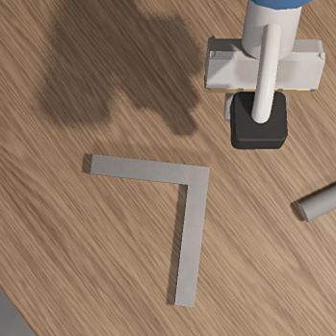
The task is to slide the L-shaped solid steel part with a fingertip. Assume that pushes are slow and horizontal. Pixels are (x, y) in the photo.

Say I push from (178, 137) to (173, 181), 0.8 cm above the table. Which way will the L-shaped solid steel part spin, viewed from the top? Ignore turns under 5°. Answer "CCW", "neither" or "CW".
neither
